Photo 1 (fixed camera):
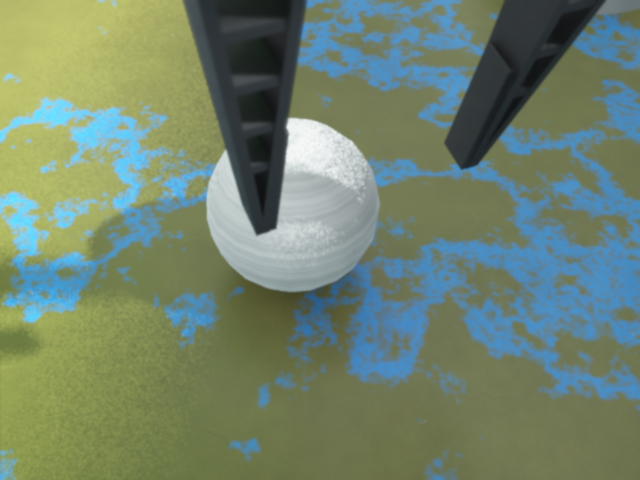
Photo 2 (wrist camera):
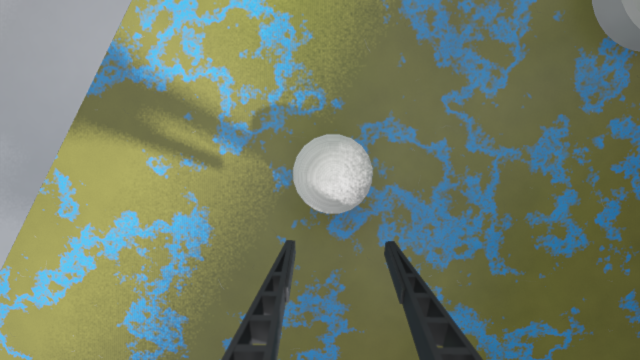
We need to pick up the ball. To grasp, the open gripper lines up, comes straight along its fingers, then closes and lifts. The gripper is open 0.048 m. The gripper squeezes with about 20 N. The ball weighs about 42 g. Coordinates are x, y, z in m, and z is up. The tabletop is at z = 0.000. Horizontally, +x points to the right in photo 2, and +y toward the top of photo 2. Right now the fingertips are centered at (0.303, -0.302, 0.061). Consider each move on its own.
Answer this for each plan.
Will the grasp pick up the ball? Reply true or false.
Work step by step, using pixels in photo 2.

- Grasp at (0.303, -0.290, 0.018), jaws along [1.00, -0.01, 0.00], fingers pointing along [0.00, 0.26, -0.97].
Open fingertips: (301, 206) and (371, 207)
Their height above the table: 0.018 m
Way in: clear.
The fingers overlap it by 0.016 m from their tips.
They only catch its edge, so the first finger pushes it aside.
Answer: false

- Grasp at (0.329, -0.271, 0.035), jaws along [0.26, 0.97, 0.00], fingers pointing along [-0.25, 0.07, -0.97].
Open fingertips: (368, 220) and (390, 146)
Their height above the table: 0.035 m
Way in: clear.
Between the pads: nothing. They close 0.002 m to the side of it.
Answer: false
